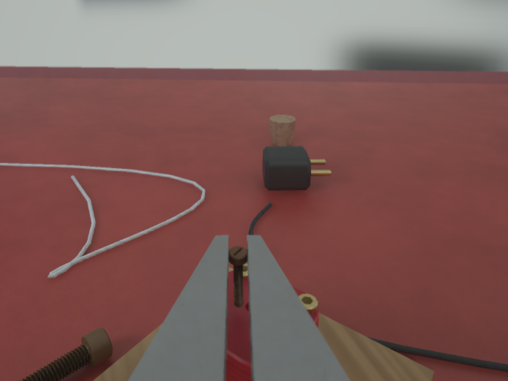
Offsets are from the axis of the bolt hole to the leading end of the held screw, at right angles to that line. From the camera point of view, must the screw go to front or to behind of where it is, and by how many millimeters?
To behind, 2.4 mm
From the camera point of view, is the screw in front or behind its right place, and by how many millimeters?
In front, 2.4 mm
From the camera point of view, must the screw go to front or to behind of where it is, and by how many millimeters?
To behind, 2.4 mm
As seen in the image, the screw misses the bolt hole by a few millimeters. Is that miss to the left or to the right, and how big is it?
To the left, 4.2 mm
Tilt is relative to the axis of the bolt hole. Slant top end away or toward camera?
away
